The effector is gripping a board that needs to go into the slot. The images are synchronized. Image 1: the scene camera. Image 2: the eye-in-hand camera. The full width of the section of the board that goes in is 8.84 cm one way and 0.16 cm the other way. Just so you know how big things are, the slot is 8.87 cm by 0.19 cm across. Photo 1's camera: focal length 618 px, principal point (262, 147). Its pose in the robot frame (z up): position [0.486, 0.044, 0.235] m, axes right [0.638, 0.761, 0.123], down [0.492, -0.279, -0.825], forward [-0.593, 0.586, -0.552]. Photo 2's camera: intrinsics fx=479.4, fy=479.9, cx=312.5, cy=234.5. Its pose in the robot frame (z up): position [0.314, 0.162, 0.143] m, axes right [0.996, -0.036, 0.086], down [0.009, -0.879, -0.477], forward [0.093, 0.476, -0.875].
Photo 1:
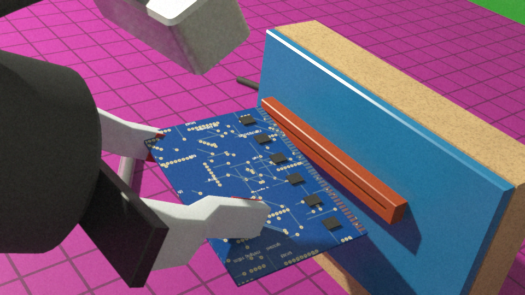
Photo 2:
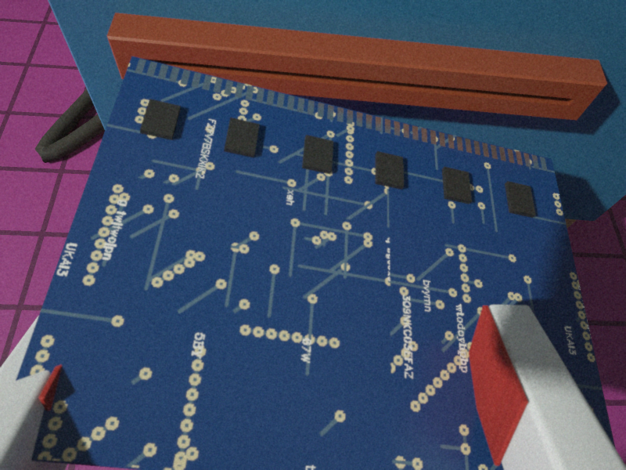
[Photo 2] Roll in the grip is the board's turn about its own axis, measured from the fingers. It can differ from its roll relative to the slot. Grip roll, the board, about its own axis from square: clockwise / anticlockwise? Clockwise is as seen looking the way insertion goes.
Clockwise
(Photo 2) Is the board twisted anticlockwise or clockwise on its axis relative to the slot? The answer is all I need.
Clockwise
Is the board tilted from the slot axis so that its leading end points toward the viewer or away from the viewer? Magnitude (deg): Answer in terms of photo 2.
0°
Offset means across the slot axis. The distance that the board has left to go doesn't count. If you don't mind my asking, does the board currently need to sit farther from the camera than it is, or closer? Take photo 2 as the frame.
closer
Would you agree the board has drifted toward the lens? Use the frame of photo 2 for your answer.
No
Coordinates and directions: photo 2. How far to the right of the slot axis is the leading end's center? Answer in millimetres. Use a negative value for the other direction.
-0.2
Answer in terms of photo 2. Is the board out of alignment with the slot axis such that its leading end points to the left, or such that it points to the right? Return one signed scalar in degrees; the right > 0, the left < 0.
+2
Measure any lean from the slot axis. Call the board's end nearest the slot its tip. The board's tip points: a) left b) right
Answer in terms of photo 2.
b
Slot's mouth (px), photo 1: (319, 156)
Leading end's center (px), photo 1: (310, 164)
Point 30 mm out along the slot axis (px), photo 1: (268, 173)
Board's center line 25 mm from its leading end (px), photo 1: (266, 178)
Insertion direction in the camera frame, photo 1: [0.80, -0.24, 0.54]
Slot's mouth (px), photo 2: (360, 82)
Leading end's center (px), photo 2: (359, 114)
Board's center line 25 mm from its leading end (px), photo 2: (356, 220)
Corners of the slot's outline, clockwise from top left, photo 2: (145, 59), (565, 98), (560, 104), (147, 66)
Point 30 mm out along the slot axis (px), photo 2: (361, 208)
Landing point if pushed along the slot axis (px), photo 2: (359, 93)
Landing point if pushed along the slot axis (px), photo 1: (319, 161)
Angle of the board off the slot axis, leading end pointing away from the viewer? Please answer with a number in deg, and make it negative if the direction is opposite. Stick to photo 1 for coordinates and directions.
-1
